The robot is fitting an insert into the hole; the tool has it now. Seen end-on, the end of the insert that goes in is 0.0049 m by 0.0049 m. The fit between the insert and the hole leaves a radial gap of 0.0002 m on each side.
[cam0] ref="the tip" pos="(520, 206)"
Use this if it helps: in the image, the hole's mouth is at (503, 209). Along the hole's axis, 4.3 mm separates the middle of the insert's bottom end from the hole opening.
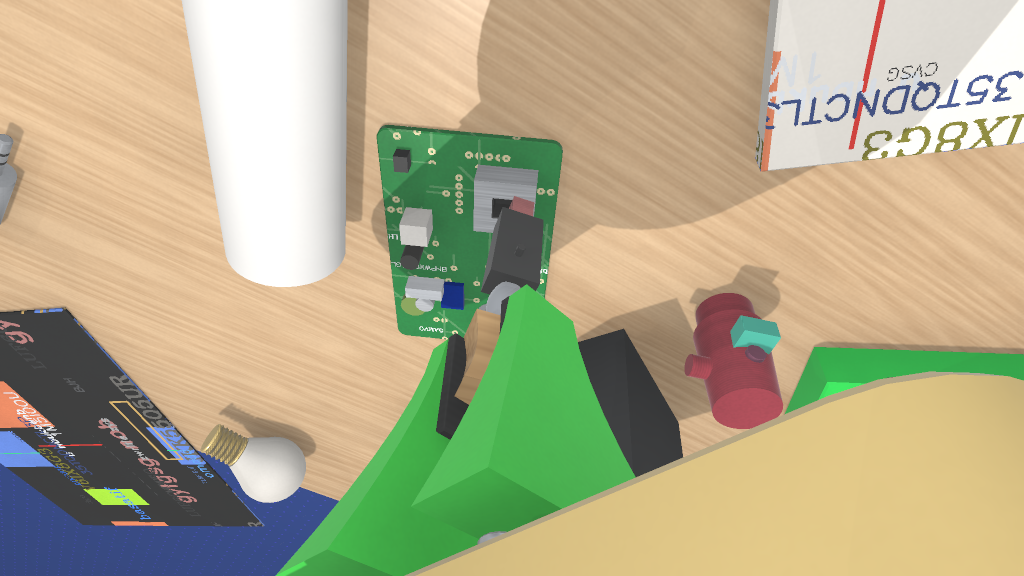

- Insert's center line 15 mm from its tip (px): (514, 251)
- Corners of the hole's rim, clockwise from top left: (493, 199), (515, 201), (514, 219), (492, 217)
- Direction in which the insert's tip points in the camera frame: [0.10, -0.75, 0.66]
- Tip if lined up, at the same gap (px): (502, 219)
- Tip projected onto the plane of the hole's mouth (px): (522, 196)
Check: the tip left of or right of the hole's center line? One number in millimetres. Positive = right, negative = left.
4
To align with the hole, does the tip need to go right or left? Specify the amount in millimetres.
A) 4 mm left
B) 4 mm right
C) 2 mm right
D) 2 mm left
A
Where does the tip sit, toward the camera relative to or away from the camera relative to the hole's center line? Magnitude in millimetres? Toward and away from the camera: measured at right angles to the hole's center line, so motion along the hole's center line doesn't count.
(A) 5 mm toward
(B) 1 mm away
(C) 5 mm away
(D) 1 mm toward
A
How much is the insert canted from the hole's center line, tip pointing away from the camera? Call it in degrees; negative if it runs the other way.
-6
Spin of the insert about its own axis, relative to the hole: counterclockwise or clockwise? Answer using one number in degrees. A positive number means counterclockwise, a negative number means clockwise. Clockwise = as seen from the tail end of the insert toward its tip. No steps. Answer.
-16
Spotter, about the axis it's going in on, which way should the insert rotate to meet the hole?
Counterclockwise
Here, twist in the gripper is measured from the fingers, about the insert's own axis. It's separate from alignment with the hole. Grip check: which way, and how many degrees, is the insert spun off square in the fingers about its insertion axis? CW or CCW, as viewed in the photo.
CCW 27°
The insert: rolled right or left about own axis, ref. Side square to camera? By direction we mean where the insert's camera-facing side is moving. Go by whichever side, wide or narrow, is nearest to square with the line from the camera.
Right
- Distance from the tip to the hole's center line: 6 mm
